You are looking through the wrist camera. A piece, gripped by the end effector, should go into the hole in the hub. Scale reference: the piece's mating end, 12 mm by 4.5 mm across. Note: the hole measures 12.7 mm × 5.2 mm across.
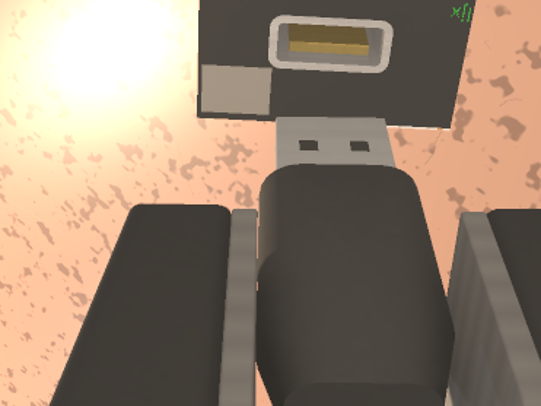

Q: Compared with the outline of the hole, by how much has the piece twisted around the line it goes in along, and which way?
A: Anticlockwise, 2°.

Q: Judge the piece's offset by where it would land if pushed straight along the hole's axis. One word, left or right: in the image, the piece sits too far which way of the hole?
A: left

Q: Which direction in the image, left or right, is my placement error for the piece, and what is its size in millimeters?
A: Left, 1.4 mm

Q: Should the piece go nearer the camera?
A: Yes

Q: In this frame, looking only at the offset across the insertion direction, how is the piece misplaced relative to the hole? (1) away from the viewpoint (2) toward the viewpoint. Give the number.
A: 1
